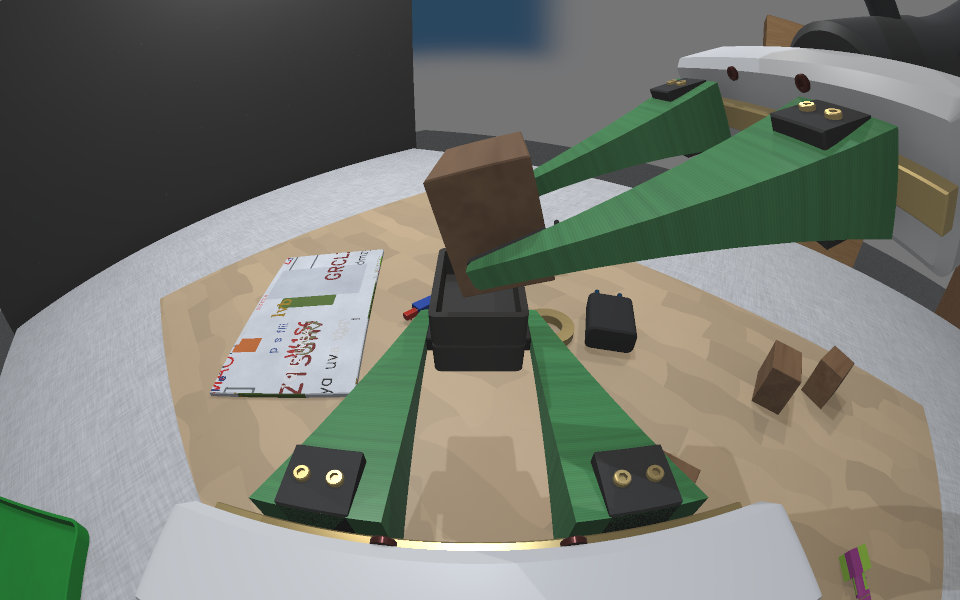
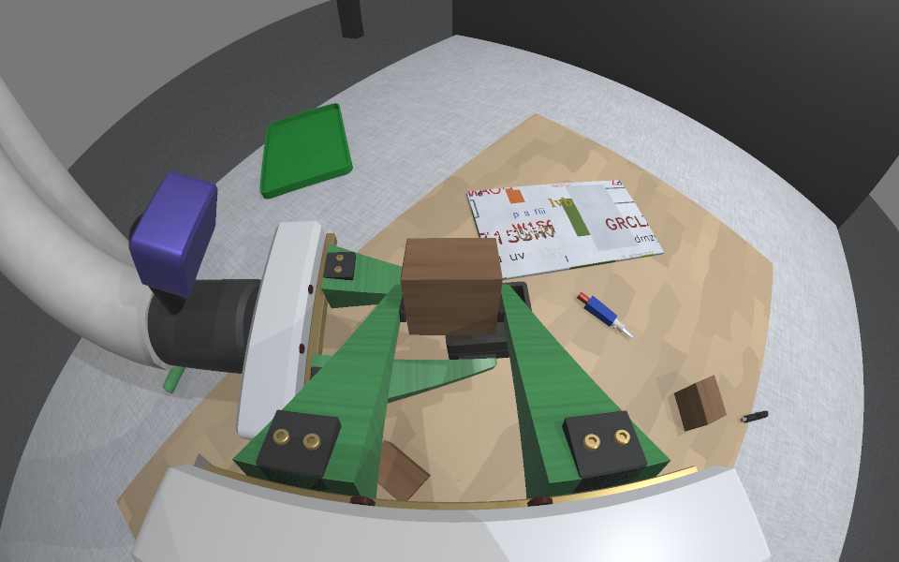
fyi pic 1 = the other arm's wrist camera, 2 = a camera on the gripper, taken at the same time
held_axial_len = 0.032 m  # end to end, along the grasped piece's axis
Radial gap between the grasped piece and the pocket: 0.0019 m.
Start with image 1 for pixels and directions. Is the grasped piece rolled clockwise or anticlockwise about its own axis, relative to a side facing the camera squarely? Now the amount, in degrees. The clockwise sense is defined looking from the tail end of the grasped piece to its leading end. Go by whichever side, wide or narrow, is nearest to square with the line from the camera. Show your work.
Across its leading end, its midline runs from (470, 264) to (546, 248)
Square to the camera, that would run from (470, 266) to (545, 246)
So it's rolled about 6° clockwise
Answer: Clockwise, 6°
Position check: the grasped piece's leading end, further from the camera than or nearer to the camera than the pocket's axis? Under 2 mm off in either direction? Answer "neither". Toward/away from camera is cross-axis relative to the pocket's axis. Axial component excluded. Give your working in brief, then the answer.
Image 1: leading end at (507, 256), pocket at (478, 277)
Image 2: leading end at (452, 313), pocket at (488, 312)
Let g be the gap along the axis, d the offset away from image 1's camera, and s the offset to the right in image 1
s ≈ 9.4 mm
In image 1 it looks 6.2 mm out along the axis: 0.83 g + 0.56 d - 0.02 s = 6.2
In image 2 it looks -15.5 mm across the axis (right is positive): 0.99 d + 0.16 s = -15.5
Solving: g = 19.3 mm, d = -17.2 mm
Answer: Nearer
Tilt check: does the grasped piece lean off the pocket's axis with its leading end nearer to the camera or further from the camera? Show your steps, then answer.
If it were straight, the grasped piece would be seen about 59° from end-on
It's seen about 62° from end-on
Its tail end leans 62 - 59 = 3° further from the camera, so its leading end points nearer to the camera
Answer: Nearer
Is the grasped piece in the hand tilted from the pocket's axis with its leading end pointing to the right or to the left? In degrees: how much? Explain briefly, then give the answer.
Leading end at (507, 256)
30 mm back along its center line: (481, 158)
If it were straight, that would be at (512, 156)
The difference has a component of 30.9 px to the left
At about 3.9 px/mm, that's 30.9 / 3.9 = 7.9 mm
Its tail end leans asin(7.9 / 30) = 15° that way, so its leading end points to the right
Answer: Right, 15°
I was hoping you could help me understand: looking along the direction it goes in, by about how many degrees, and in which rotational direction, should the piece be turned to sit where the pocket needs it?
3° counterclockwise
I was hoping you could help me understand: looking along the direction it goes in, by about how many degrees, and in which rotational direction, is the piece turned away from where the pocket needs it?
3° clockwise
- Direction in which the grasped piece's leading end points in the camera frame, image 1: [0.26, 0.80, 0.54]
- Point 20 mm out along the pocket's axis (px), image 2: (490, 292)
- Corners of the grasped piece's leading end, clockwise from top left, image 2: (414, 294), (489, 294), (494, 334), (410, 334)
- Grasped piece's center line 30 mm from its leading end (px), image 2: (451, 260)
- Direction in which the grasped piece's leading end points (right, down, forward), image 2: [0.02, 0.73, 0.68]
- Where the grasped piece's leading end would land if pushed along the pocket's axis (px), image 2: (454, 330)
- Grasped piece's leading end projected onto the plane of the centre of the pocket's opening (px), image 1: (505, 308)
